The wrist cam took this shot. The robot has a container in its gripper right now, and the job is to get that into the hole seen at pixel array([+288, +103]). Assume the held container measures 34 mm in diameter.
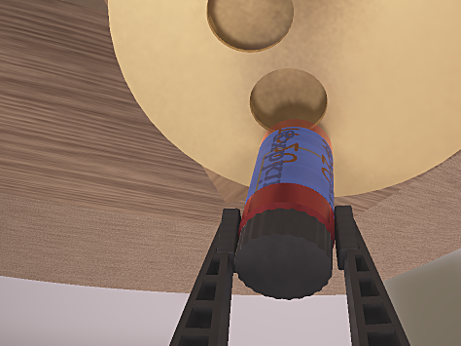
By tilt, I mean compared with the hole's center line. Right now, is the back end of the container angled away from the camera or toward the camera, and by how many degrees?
Toward the camera, 5 degrees
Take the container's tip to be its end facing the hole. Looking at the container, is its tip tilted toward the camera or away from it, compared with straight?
away
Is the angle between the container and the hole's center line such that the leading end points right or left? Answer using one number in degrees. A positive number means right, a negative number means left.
4
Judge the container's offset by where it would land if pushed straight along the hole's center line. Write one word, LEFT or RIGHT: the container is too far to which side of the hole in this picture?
RIGHT
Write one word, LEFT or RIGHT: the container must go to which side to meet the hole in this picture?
LEFT
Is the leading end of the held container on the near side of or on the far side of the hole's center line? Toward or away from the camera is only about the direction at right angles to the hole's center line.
far side
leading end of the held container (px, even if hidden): (296, 149)
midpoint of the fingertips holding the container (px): (287, 217)
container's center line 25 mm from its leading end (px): (292, 180)
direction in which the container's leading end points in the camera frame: [0.04, -0.59, 0.81]
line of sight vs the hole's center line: 30 deg
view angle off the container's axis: 31 deg
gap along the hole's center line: 9 mm
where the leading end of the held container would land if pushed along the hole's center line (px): (296, 138)
